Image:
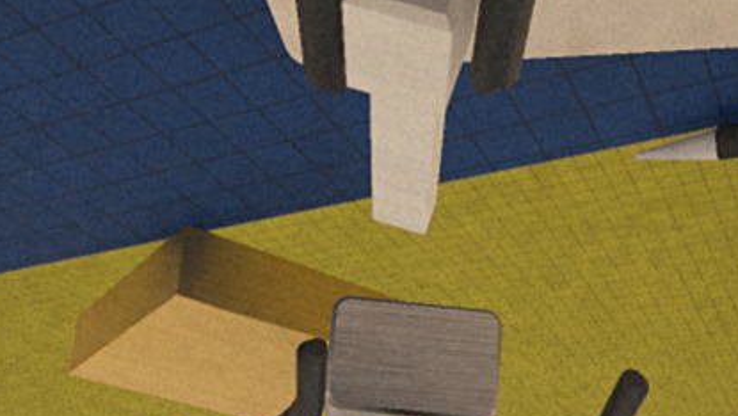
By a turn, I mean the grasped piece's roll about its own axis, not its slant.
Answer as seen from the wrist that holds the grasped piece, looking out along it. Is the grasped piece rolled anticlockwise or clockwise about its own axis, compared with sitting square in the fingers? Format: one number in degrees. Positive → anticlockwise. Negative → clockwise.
-18.3

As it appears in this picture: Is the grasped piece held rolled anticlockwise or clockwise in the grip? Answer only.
Clockwise

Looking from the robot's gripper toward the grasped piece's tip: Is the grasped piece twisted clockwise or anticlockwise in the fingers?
Clockwise

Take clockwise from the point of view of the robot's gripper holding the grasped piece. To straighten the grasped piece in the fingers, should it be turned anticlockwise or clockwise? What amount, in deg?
Anticlockwise, 18.3°

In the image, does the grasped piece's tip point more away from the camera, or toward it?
Away
